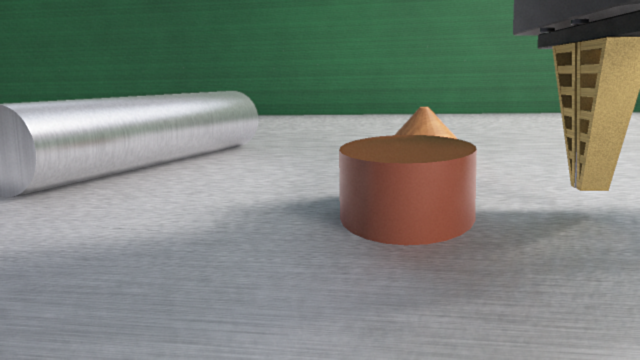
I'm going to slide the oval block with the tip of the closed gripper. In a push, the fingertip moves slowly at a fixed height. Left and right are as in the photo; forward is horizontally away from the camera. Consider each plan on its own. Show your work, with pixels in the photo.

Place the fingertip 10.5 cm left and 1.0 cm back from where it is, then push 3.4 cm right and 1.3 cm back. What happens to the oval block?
Center of mass: [406, 179]
Path: [280, 200] to [391, 207]
Looking along the push, its line passes 2.9 cm right of the center of mass.
Pushing on the right turns it counterclockwise.
Answer: It slides, and turns counterclockwise by about 25° (seen from above).

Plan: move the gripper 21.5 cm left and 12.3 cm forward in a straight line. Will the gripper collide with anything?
Path of the gripper's tip: [589, 188] to [91, 155]
Height above the table: 0.8 cm to 0.8 cm
After 3.7 cm, a finger hits the oval block at [470, 142].
Answer: Yes.

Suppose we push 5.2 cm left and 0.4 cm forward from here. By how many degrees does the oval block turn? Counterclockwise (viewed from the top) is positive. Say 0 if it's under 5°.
Center of mass: [406, 179]
Path: [589, 188] to [436, 189]
Looking along the push, its line passes 0.1 cm right of the center of mass.
That leaves almost no lever to turn it.
Answer: 0

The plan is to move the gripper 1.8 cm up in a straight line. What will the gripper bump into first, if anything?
Path of the gripper's tip: [589, 188] to [592, 134]
Height above the table: 0.8 cm to 2.7 cm
Nothing is in the way.
Answer: Nothing

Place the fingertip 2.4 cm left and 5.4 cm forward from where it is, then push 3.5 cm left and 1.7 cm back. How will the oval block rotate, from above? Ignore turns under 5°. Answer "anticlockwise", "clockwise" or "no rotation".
Center of mass: [406, 179]
Path: [479, 167] to [402, 174]
Looking along the push, its line passes 2.9 cm right of the center of mass.
Pushing on the right turns it counterclockwise.
Answer: anticlockwise
